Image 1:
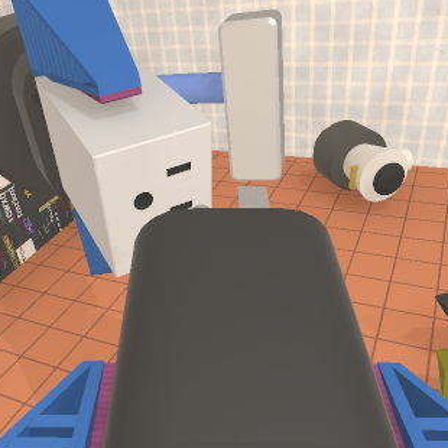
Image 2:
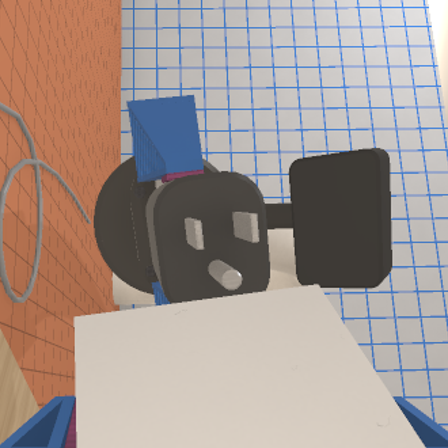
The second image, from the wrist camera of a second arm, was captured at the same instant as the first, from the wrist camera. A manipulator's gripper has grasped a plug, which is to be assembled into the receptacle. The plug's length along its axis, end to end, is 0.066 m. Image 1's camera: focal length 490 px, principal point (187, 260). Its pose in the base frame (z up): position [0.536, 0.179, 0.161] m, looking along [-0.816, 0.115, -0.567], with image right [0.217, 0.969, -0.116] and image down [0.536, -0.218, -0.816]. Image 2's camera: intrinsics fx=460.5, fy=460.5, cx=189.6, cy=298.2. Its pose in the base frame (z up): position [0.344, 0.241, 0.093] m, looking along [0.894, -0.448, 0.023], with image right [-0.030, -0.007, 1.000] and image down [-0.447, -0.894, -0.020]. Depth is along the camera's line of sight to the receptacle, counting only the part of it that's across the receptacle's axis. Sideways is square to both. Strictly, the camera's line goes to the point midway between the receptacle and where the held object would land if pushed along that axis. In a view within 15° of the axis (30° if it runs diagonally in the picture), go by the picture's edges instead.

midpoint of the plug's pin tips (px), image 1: (226, 211)
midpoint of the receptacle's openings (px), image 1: (163, 194)
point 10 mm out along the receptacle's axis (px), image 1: (179, 214)
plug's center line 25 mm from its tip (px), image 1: (232, 288)
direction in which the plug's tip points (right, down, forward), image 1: [0.02, -0.66, 0.75]
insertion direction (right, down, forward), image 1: [-0.46, -0.60, 0.66]
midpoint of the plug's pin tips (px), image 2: (229, 254)
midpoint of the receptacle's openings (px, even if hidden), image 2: (217, 357)
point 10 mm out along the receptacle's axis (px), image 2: (205, 321)
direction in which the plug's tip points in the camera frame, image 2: [0.13, 0.21, -0.97]
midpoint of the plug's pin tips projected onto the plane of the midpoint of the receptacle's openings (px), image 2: (265, 332)
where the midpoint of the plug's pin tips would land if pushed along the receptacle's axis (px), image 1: (177, 161)

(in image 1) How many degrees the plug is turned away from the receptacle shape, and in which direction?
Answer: 2° clockwise

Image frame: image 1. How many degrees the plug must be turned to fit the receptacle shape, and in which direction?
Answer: 2° counterclockwise

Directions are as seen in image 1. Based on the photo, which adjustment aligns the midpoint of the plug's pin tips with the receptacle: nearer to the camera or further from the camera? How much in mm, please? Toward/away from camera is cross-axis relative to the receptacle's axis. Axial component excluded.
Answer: 5.2 mm further

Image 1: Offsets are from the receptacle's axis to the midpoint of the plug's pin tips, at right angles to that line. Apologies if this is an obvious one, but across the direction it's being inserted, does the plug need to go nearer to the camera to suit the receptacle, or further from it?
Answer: further

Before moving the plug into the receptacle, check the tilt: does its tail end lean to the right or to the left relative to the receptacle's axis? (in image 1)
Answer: left

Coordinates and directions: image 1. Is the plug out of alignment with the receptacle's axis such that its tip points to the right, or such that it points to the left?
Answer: right

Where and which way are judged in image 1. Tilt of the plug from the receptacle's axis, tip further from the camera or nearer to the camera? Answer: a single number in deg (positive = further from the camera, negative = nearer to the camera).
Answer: +18

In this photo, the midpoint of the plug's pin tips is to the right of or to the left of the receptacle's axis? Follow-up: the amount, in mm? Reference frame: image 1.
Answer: 8.8 mm right
